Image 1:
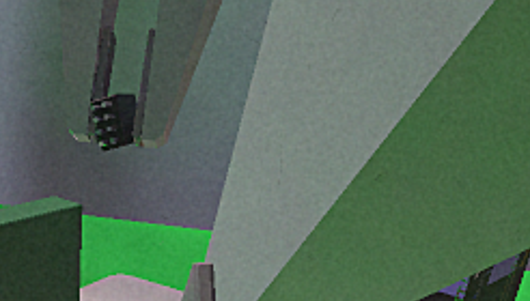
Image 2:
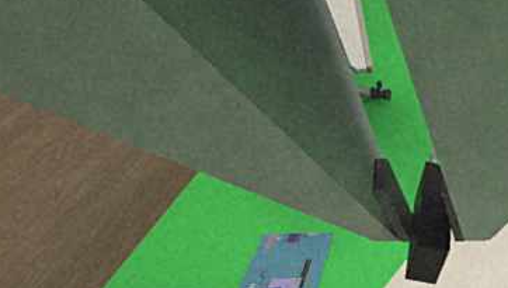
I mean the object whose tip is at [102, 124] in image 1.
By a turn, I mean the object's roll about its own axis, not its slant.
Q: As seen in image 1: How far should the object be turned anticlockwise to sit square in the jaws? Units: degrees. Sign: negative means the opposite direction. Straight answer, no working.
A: -19
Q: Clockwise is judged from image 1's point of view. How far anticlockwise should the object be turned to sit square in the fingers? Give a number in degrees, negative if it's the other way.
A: -19
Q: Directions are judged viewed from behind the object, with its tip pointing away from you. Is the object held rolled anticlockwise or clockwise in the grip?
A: clockwise
